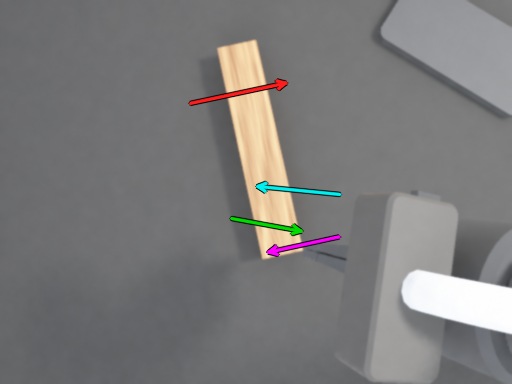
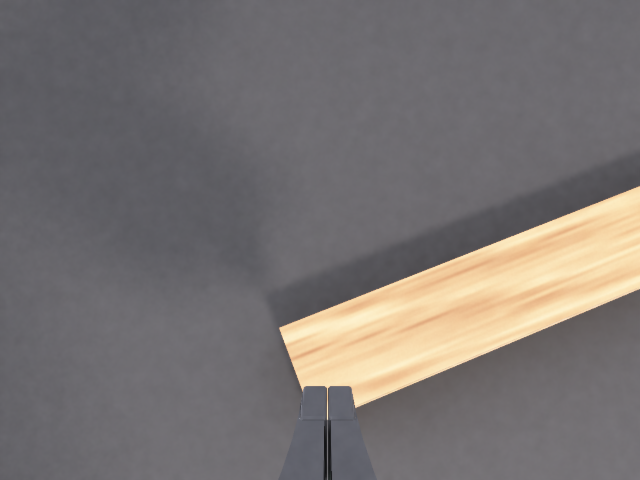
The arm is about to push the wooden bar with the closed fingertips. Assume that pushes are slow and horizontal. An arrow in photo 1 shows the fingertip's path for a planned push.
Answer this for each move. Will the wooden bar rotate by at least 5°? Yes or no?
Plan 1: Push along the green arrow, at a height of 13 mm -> Yes
